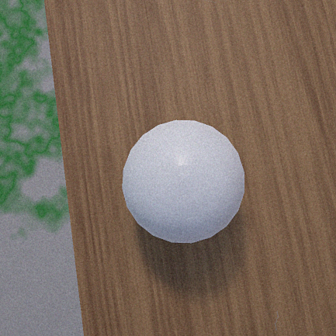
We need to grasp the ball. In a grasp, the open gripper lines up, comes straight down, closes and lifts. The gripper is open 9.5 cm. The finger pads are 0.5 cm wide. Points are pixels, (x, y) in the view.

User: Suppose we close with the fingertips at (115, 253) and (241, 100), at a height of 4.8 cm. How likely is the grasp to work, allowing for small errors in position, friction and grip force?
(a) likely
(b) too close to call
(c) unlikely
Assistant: b
